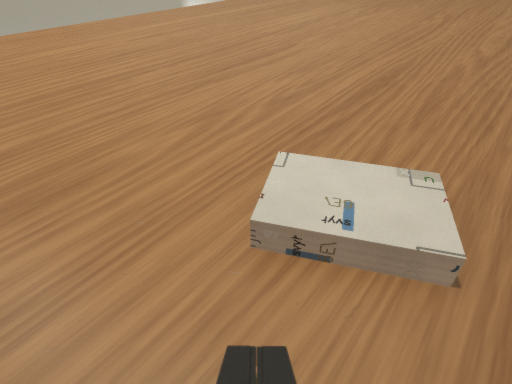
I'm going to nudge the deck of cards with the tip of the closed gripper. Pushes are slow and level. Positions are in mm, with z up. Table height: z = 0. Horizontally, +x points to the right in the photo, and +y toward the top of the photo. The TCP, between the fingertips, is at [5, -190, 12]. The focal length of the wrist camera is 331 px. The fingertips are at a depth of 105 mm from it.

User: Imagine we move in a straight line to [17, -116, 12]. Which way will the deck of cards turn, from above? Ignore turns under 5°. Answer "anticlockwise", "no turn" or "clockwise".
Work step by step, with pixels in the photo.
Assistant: The push goes from [256, 364] to [281, 212].
In the photo, it goes mostly up.
The center of mass is at [350, 208]. Projected to the push's height, it's at [351, 204].
The push's line passes left of the center of mass.
Pushing up, left of the center of mass, turns it clockwise.
Answer: clockwise
